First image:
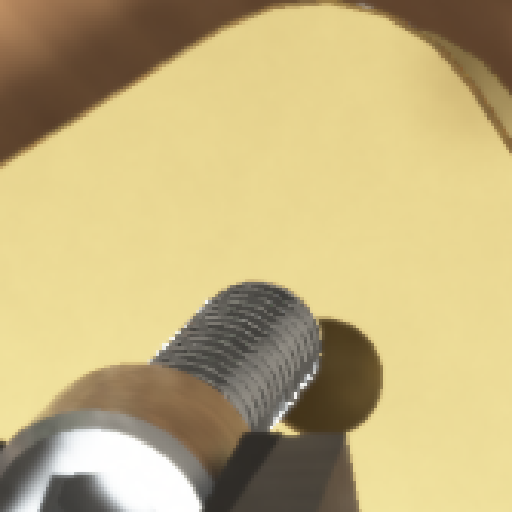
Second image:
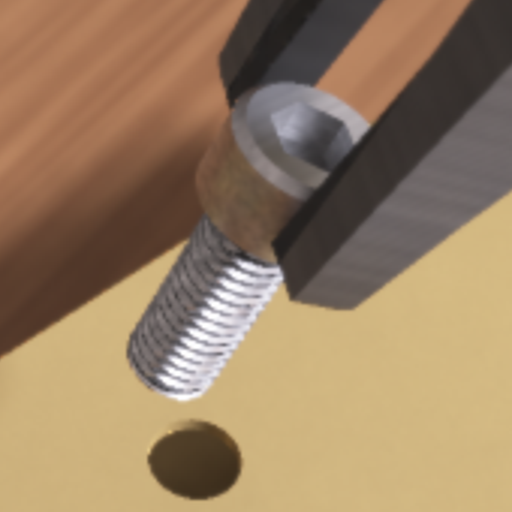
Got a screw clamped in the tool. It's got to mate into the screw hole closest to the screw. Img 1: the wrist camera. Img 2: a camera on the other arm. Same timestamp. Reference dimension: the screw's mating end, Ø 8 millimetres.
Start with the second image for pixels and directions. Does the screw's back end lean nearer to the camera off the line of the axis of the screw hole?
No

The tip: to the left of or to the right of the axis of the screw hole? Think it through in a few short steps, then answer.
Tip at (168, 363), screw hole at (194, 458)
Gap along the axis ≈ 14.8 mm
Pushed straight in, it lands at (156, 459)
Its miss has a component of 37.8 px to the left
Scale that way ≈ 11.21 px/mm
Offset = 37.8 / 11.21 = 3.4 mm
Final answer: Left

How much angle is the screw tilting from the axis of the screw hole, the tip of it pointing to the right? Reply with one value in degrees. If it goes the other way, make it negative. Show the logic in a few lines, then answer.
Tip at (168, 363)
20 mm back along its center line: (266, 211)
If it were straight, that would be at (187, 208)
The difference has a component of 79.7 px to the right
At about 13.38 px/mm, that's 79.7 / 13.38 = 6.0 mm
Its back end leans asin(6.0 / 20) = 17° that way, so its tip points to the left
Final answer: -17
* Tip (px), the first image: (262, 336)
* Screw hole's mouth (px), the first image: (322, 377)
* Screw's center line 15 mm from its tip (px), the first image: (184, 427)
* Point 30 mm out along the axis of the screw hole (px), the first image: (174, 406)
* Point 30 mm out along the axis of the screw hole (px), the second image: (226, 248)
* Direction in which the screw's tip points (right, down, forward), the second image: [-0.28, 0.66, 0.69]
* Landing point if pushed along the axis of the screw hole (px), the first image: (327, 329)

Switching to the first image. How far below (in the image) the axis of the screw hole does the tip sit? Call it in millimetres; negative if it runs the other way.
-3.3

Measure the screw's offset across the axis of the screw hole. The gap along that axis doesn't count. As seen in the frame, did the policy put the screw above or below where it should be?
Above
